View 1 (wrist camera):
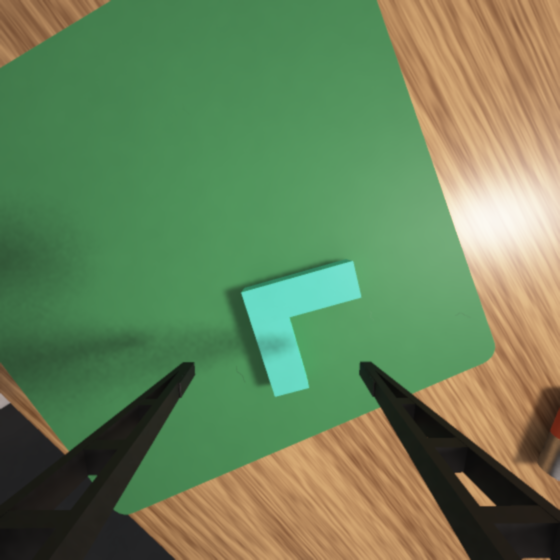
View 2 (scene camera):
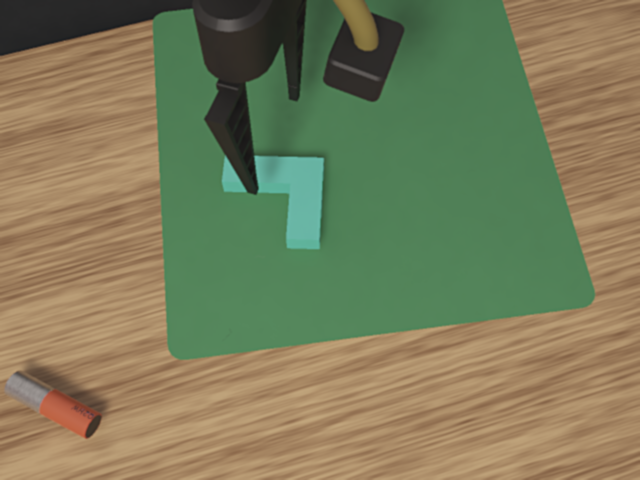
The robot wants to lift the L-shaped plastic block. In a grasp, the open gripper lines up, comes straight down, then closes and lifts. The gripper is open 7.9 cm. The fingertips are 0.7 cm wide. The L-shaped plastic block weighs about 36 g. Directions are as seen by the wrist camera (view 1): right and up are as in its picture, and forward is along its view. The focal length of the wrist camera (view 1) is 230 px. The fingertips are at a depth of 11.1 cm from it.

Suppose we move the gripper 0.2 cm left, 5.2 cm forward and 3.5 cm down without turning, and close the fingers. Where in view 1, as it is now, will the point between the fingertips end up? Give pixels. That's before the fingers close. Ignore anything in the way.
(275, 389)

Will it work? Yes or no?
No
